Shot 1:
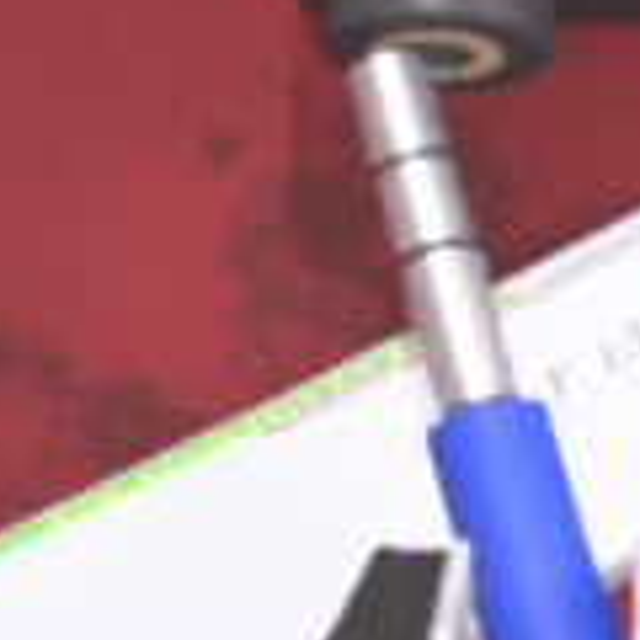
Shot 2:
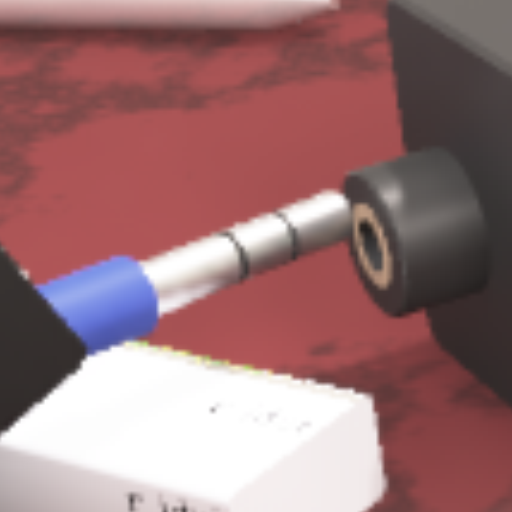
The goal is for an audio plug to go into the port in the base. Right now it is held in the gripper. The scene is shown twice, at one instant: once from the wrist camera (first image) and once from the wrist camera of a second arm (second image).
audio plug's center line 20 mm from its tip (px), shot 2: (206, 266)
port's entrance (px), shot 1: (435, 55)
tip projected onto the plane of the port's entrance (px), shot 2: (355, 209)
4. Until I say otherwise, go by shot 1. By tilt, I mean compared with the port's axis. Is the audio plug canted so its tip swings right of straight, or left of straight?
Left
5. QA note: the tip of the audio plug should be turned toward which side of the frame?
Right
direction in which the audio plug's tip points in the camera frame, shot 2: [0.63, -0.28, 0.72]
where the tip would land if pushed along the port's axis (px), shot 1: (383, 40)
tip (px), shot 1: (382, 61)
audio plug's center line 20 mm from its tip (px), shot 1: (448, 296)
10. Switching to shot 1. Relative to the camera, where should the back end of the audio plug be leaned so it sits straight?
Away from the camera
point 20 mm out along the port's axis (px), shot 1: (427, 300)
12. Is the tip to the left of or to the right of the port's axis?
left
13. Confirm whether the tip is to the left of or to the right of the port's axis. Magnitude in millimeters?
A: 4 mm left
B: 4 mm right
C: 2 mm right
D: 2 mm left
A
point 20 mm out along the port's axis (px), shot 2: (212, 293)
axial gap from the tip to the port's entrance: 2 mm
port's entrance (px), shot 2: (371, 245)
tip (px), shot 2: (342, 213)
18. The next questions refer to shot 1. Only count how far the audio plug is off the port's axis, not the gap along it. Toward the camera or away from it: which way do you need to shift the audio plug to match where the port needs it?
Away
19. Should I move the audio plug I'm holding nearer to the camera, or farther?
I should move it farther.
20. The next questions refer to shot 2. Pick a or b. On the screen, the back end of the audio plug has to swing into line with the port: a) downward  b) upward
b
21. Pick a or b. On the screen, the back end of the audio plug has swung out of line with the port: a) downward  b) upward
a
